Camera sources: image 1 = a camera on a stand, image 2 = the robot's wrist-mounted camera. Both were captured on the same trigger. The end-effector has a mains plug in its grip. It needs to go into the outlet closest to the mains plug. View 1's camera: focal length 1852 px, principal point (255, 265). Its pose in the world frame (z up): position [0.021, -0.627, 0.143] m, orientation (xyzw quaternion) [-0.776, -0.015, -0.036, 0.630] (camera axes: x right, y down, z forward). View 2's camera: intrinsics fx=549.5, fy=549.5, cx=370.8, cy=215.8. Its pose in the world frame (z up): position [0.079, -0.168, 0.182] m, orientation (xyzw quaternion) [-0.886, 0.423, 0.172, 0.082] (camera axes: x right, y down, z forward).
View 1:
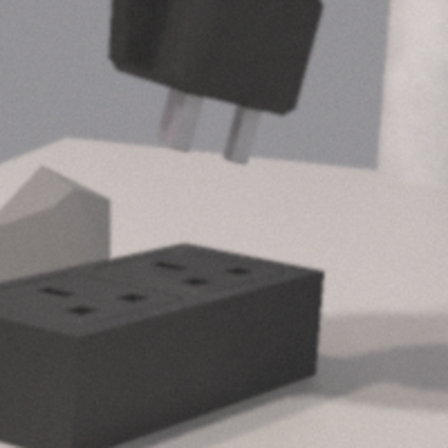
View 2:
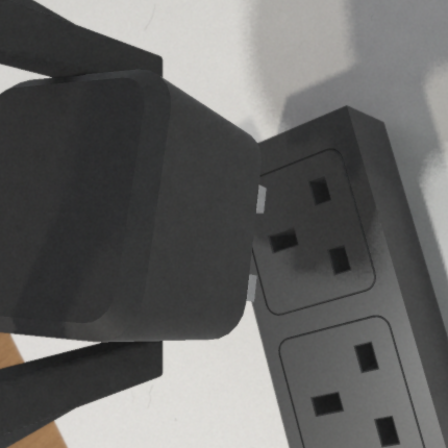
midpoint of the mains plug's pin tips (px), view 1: (185, 148)
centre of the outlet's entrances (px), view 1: (190, 270)
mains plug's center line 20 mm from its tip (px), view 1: (203, 80)
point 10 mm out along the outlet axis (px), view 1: (193, 236)
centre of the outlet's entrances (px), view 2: (303, 233)
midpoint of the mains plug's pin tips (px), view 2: (221, 243)
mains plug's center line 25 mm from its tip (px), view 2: (155, 225)
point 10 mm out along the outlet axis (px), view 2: (286, 234)
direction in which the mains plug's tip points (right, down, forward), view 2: [0.31, 0.20, 0.93]
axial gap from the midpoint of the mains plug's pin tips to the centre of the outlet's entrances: 34.8 mm
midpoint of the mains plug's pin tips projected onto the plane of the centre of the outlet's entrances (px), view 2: (290, 238)
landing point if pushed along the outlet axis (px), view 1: (177, 267)

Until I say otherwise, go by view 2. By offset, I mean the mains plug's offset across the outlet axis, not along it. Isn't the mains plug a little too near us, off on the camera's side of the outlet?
No

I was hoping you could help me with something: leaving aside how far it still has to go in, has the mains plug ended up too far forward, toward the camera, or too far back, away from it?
back

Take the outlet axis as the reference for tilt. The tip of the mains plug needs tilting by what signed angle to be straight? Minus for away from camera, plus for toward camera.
+4°

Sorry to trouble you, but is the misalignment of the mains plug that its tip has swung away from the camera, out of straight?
Yes

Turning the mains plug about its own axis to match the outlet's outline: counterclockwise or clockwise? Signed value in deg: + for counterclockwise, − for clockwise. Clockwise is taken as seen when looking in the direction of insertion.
+17

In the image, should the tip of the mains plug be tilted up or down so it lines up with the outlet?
up

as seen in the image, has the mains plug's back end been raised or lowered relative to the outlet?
it's been raised.

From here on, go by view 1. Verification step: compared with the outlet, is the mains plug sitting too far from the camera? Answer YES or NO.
YES

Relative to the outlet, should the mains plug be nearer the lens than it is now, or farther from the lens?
Nearer

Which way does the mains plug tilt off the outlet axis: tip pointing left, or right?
left
